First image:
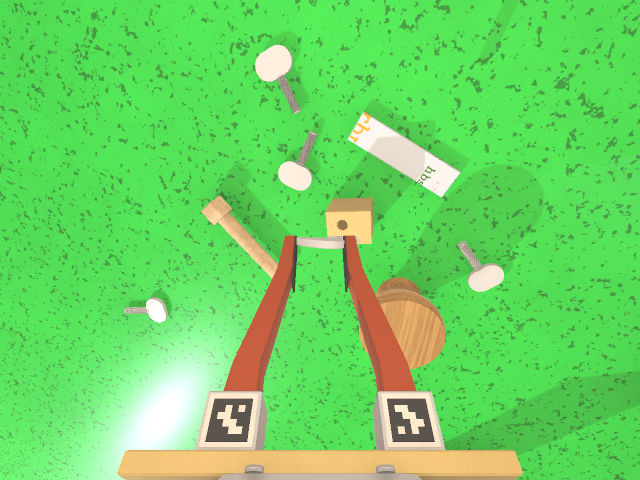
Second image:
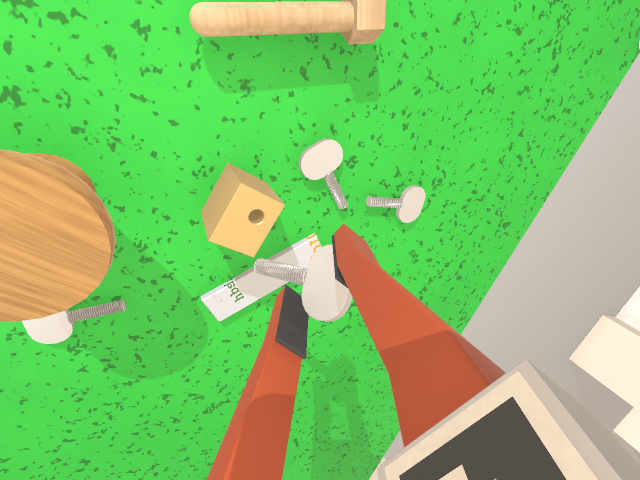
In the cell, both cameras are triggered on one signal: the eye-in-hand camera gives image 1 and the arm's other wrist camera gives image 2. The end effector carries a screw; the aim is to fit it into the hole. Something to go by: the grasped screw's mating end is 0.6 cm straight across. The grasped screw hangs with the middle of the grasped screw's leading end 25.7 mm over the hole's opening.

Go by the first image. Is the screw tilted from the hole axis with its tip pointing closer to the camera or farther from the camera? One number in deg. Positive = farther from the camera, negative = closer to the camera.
12
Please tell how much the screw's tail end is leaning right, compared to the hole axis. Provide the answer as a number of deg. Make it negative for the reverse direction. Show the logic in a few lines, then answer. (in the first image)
Tip at (354, 241)
30 mm back along its center line: (322, 242)
If it were straight, that would be at (349, 264)
The difference has a component of 32.5 px left
At about 2.09 px/mm, that's 32.5 / 2.09 = 15.6 mm
Its tail end leans asin(15.6 / 30) = 31° that way, so its tip points right
Final answer: -31
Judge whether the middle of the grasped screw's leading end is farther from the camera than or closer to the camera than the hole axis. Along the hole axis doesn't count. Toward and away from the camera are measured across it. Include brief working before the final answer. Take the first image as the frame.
The first image: tip at (354, 241), hole at (342, 225)
The second image: tip at (259, 265), hole at (256, 217)
Let g be the gap along the axis, d the offset away from the first image's camera, and s the offset to the right in the first image
s ≈ 9.4 mm
In the first image it looks 6.1 mm out along the axis: 0.35 g + 0.94 d - 0.06 s = 6.1
In the second image it looks 16.0 mm out along the axis: 0.45 g - 0.86 d + 0.24 s = 16.0
Solving: g = 25.8 mm, d = -2.5 mm
Final answer: Closer
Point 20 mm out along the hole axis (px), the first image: (338, 236)
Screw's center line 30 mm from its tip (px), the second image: (324, 281)
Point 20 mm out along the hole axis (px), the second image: (269, 237)
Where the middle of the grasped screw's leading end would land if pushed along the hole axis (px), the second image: (245, 235)
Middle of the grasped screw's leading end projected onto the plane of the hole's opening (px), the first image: (357, 225)
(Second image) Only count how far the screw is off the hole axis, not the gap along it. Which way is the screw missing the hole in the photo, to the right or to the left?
It's missing it to the left.
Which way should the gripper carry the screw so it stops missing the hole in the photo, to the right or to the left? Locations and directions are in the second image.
It should carry it to the right.
